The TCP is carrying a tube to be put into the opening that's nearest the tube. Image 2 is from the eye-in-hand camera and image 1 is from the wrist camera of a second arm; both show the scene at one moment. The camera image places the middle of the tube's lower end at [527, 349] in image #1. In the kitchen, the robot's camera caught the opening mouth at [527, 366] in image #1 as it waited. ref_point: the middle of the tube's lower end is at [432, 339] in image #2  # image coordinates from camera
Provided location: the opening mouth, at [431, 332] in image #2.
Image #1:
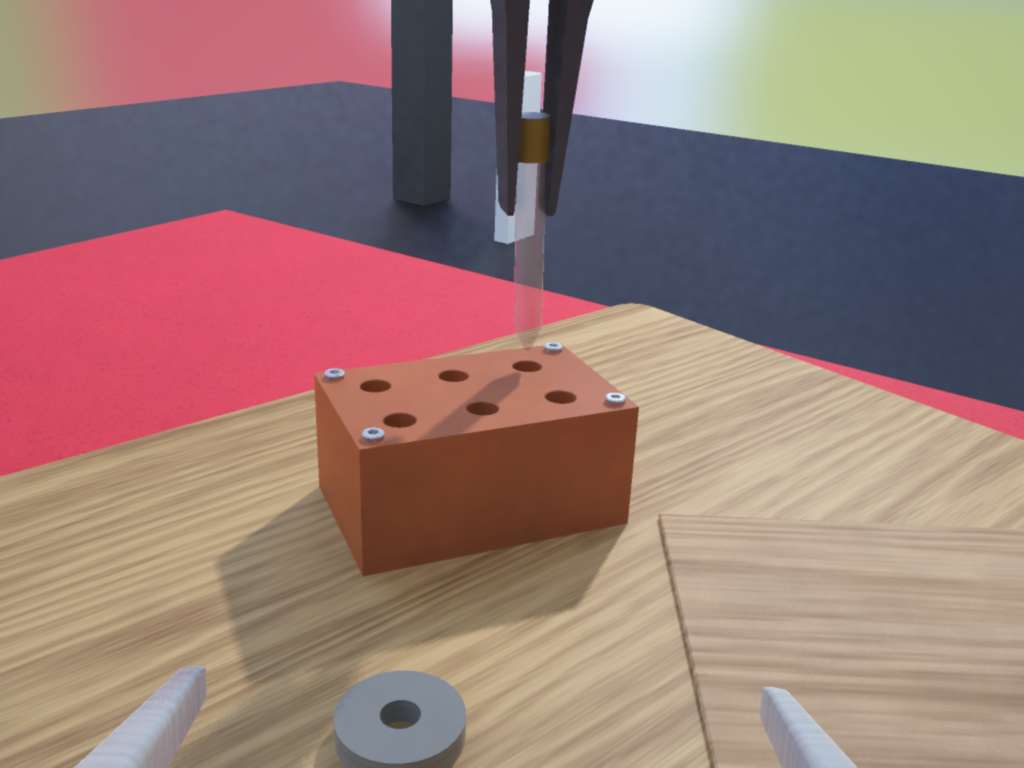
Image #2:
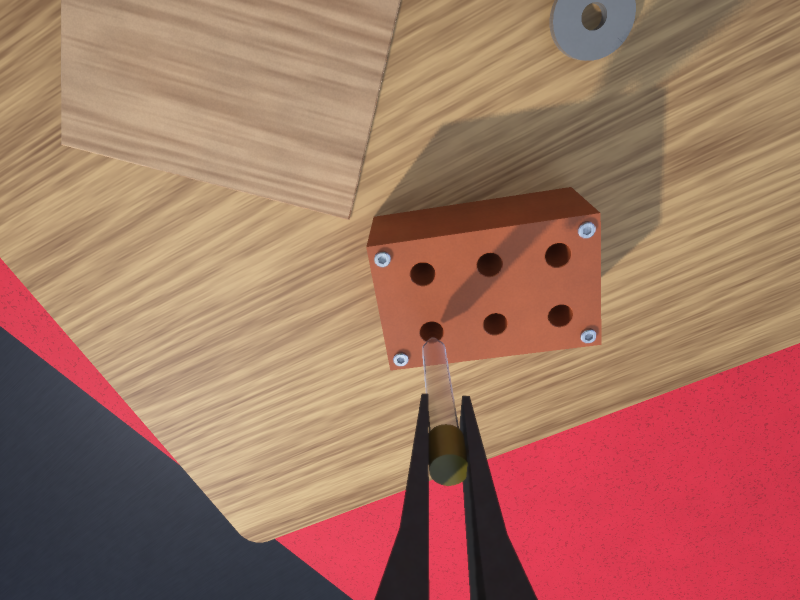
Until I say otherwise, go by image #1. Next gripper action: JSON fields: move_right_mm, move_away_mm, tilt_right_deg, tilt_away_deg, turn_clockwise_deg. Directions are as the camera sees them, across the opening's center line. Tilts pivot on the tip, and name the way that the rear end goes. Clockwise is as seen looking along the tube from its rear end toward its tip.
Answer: {"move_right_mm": 0.2, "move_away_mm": 0.0, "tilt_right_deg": 1, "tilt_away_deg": 1, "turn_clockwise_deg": 0}
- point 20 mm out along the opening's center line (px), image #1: [529, 310]
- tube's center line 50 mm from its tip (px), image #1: [530, 202]
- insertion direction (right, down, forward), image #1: [-0.04, 0.92, 0.40]
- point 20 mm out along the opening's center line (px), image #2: [433, 357]
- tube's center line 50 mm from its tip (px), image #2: [441, 412]
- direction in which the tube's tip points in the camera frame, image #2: [0.00, -0.41, 0.91]
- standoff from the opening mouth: 6 mm
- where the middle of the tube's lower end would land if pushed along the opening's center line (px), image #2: [432, 332]
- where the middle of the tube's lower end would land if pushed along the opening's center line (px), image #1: [526, 366]
